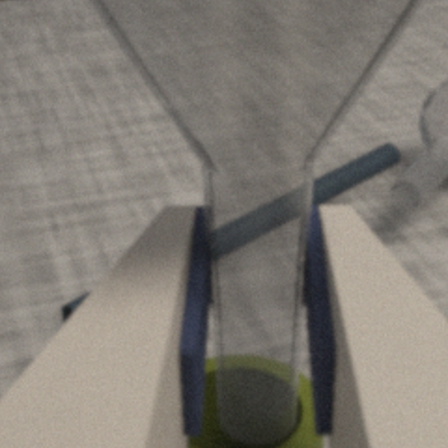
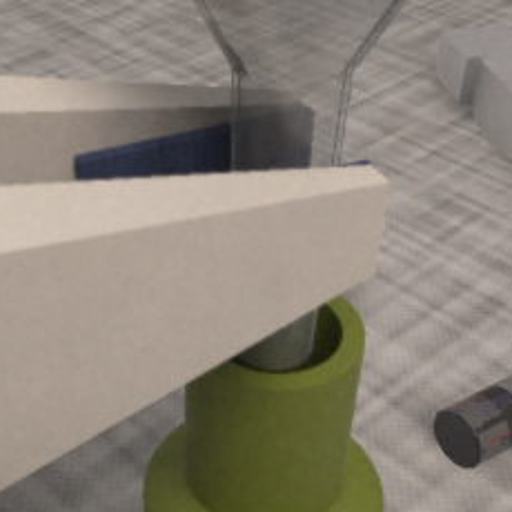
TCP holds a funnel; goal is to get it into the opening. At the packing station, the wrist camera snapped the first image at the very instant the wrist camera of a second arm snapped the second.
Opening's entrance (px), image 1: [237, 409]
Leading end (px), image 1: [257, 416]
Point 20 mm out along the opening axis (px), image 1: [235, 297]
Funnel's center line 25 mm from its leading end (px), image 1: [257, 272]
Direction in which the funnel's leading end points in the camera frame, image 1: [0.00, 0.87, 0.49]
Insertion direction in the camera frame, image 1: [0.00, 0.87, 0.48]
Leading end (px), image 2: [272, 343]
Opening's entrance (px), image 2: [274, 328]
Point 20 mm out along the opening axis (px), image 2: [283, 210]
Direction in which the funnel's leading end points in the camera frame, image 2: [0.04, 0.76, 0.65]
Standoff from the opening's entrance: 0.2 mm
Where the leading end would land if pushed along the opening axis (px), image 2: [272, 343]
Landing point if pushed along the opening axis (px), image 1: [257, 417]
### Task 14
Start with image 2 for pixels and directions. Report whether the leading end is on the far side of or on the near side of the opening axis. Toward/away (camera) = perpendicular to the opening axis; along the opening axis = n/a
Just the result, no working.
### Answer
Near side
